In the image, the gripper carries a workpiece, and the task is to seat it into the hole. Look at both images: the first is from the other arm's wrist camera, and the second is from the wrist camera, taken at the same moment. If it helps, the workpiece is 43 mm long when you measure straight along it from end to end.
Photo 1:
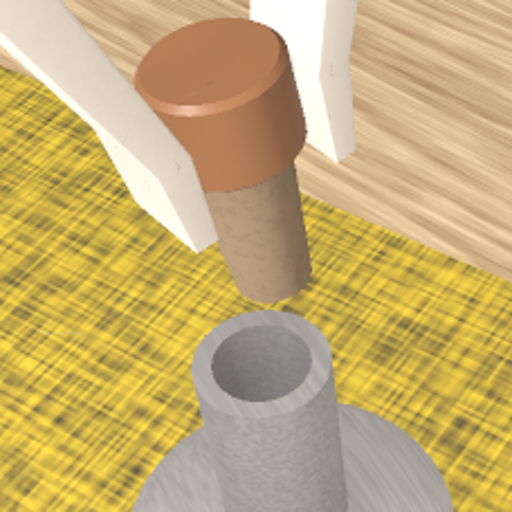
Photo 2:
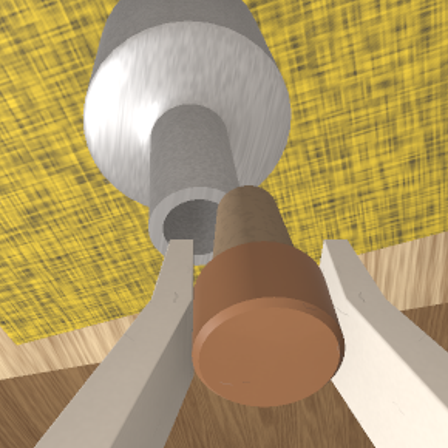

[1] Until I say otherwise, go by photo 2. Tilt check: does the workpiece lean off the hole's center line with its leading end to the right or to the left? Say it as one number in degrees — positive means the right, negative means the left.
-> 3
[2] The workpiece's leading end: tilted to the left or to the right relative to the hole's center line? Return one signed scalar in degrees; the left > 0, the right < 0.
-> -3
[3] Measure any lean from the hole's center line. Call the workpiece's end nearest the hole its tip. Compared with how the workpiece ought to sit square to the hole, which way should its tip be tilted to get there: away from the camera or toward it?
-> Toward it
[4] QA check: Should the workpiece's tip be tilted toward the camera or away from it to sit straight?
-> The tip should be tilted 6° toward the camera.
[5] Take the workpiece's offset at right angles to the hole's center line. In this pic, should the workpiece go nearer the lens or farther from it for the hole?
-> Farther
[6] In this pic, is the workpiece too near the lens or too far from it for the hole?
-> Too near
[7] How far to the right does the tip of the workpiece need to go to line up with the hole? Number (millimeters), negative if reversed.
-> -11.4
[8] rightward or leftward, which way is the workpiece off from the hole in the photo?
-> rightward
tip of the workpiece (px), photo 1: [273, 274]
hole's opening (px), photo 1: [261, 362]
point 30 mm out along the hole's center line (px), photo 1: [238, 231]
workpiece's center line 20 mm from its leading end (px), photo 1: [246, 183]
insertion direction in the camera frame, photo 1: [0.03, 0.62, 0.79]
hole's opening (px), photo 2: [198, 228]
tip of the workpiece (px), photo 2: [247, 212]
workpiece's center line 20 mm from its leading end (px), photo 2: [255, 267]
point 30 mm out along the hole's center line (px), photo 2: [207, 324]
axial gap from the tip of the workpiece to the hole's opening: 6.6 mm
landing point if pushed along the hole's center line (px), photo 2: [243, 195]
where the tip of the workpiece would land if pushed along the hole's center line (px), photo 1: [277, 301]
